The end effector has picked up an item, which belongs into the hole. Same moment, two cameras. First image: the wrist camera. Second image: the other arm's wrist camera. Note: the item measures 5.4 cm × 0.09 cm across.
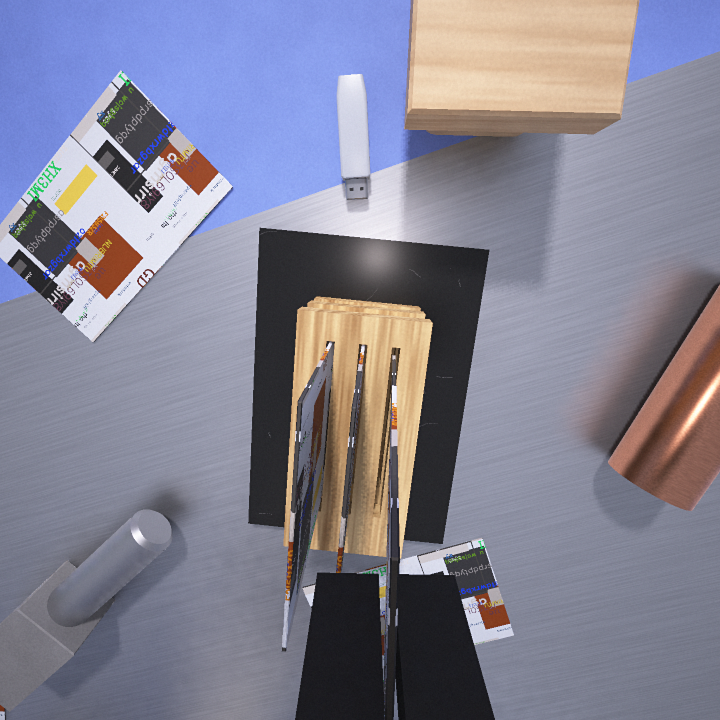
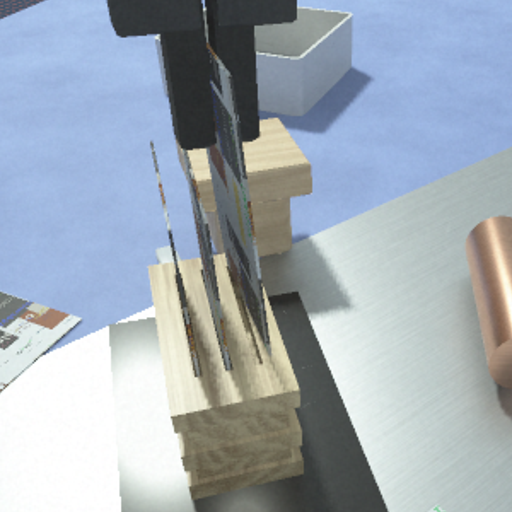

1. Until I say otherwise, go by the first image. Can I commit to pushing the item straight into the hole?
Not yet. Tilt the item's tail end 2 degrees right, pivoting on its leading end. Roll it 5 degrees clockwise, as seen from its tail end. Shift the item 1 mm left and 1 mm closer to the camera. Then guide it straight in.
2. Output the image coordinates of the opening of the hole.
[385, 436]
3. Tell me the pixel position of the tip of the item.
[391, 443]
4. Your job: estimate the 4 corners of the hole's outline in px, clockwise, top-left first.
[391, 347], [400, 348], [380, 517], [372, 517]
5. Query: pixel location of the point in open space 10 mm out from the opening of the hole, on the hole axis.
[386, 451]
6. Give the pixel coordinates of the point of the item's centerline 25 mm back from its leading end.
[390, 486]
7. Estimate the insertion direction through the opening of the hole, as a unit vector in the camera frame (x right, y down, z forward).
[0.04, -0.23, 0.97]
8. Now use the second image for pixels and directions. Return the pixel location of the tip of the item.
[247, 305]
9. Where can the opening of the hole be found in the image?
[243, 310]
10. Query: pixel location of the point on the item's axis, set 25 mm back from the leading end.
[237, 244]
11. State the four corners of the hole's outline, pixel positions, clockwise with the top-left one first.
[226, 265], [232, 264], [263, 363], [255, 365]
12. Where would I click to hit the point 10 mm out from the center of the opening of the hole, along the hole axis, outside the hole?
[240, 287]
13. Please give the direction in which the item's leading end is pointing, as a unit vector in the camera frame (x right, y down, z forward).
[0.03, 0.72, 0.70]
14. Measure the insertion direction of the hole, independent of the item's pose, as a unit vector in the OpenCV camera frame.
[0.00, 0.72, 0.69]
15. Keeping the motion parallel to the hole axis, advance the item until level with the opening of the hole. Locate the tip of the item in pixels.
[248, 311]
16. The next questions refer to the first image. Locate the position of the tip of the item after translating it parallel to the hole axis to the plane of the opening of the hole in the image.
[390, 439]
